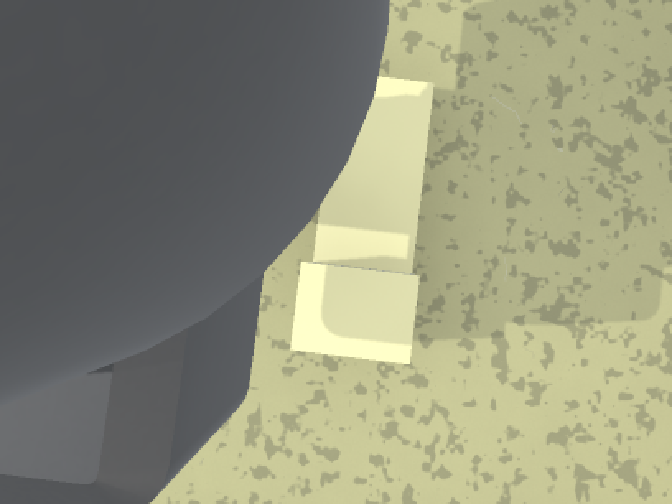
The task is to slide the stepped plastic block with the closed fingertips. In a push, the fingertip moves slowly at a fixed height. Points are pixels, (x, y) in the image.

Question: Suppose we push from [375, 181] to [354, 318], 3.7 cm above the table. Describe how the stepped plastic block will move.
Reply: It slides along with almost no turn.
